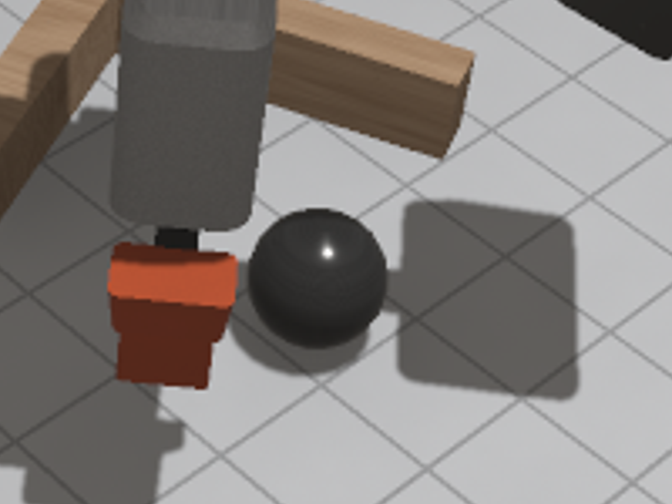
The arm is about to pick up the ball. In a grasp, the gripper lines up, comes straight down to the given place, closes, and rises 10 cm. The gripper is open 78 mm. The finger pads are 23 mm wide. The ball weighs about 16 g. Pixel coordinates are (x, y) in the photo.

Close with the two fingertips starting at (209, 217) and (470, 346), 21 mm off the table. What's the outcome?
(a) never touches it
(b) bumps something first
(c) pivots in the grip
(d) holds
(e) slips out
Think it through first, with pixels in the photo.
Way in: clear.
The fingers overlap it by 15 mm from their tips.
Width at the pads: 36 mm
Once gripped, the pads press on it about 10° from head-on.
Weight: about 16 g
Center of mass: (317, 278), 1 mm horizontally from the middle of where it's gripped
The pads can hold that.
Answer: d
